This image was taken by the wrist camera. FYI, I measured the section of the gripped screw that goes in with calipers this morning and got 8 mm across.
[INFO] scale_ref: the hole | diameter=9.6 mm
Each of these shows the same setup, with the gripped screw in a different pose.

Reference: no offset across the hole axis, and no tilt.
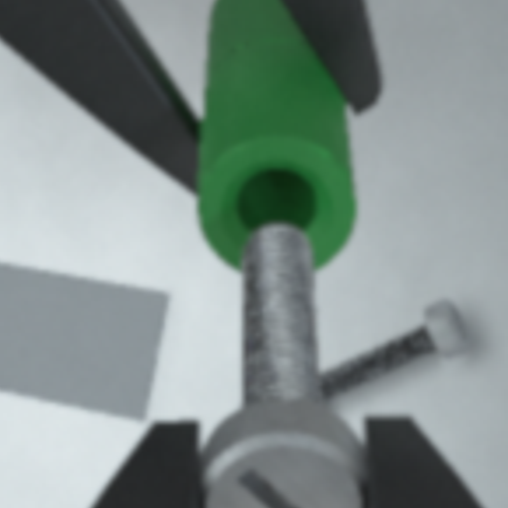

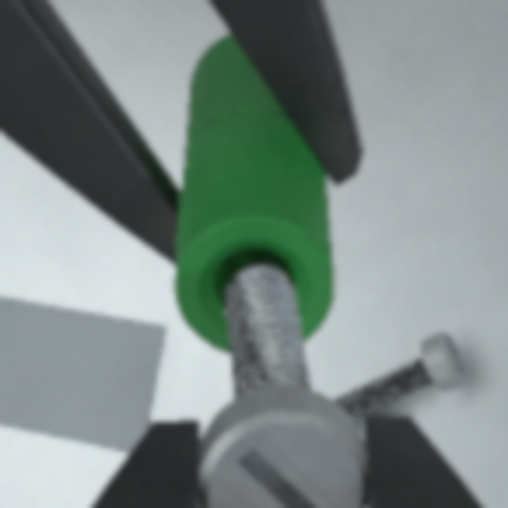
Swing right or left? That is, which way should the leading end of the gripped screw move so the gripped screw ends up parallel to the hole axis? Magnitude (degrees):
right, 2.5°
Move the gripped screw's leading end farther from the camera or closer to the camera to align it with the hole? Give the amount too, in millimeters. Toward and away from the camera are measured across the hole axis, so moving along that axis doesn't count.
farther, 1.9 mm
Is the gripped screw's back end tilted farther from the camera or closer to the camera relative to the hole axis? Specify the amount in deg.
closer, 8.3°
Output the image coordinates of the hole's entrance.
(254, 290)
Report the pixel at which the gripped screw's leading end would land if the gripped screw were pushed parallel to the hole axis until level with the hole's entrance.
(260, 275)

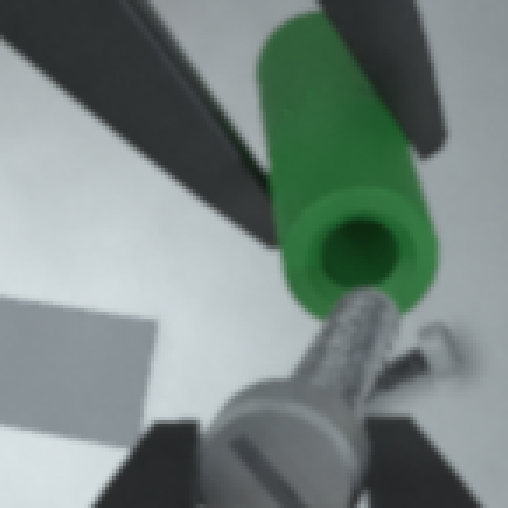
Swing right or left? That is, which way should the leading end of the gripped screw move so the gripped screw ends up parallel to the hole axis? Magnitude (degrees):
left, 13.1°
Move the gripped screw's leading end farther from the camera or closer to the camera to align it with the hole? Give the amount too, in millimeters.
closer, 1.7 mm
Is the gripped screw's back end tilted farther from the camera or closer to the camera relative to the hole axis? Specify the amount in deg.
closer, 15.2°
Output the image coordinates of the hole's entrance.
(361, 261)
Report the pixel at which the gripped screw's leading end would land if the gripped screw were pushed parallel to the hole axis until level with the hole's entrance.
(357, 275)
